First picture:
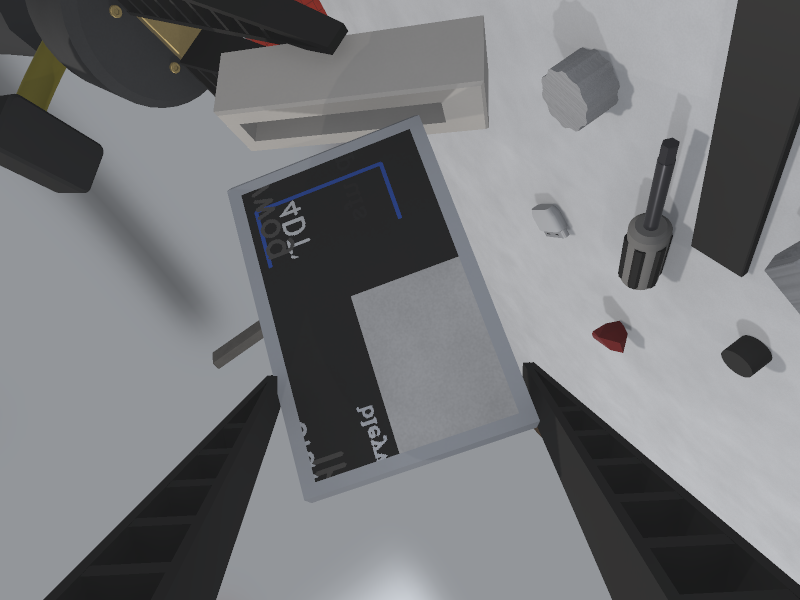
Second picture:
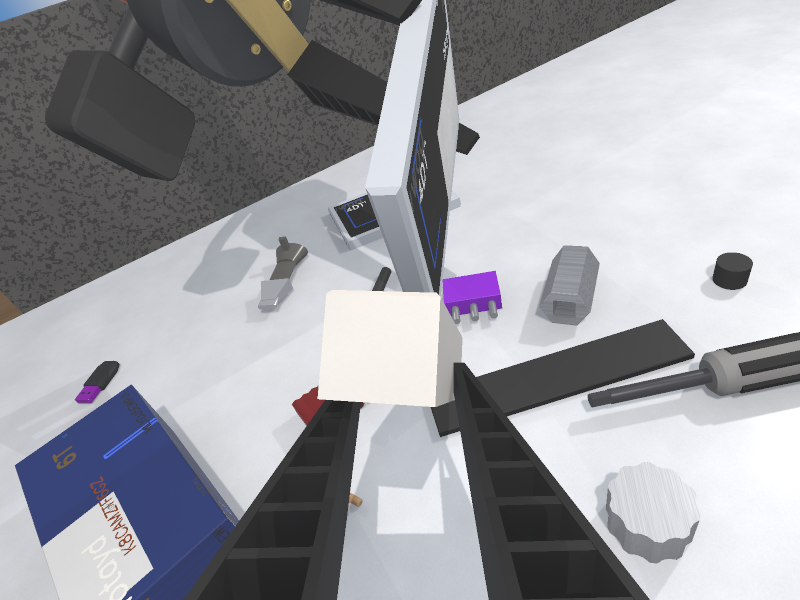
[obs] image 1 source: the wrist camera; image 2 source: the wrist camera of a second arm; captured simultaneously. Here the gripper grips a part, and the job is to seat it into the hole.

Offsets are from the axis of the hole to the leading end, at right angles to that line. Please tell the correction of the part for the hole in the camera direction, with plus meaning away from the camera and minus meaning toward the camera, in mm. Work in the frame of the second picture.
+5 mm
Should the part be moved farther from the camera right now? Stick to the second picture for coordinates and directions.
Yes
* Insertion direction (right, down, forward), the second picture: [-0.06, 0.99, -0.16]
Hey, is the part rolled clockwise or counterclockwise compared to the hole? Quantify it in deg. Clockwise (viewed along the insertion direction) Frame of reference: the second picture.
3° clockwise
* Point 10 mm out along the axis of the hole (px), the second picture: [412, 283]
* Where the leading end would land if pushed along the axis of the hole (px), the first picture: [326, 123]
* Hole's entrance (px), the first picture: [341, 123]
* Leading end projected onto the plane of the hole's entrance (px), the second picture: [405, 313]
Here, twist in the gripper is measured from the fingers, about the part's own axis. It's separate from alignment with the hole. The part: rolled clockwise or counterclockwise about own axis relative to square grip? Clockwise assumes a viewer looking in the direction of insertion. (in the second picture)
Counterclockwise
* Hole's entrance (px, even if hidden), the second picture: [410, 316]
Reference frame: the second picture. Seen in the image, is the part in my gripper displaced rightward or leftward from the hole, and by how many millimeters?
Leftward, 2 mm
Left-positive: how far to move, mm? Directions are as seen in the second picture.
-2 mm
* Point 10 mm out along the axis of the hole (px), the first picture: [339, 149]
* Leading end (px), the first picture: [324, 156]
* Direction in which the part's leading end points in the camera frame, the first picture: [-0.31, -0.91, 0.28]
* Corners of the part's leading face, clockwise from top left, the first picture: [231, 187], [414, 115], [416, 125], [240, 195]
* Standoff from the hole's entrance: 13 mm
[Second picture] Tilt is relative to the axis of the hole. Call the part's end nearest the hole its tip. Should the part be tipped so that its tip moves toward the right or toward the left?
Its tip should move toward the right.
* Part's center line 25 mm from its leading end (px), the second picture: [417, 205]
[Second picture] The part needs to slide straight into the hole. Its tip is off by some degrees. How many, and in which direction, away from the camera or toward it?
20 degrees, toward the camera.
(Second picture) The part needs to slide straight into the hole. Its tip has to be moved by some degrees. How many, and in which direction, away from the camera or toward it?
20 degrees, away from the camera.
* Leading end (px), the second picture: [407, 271]
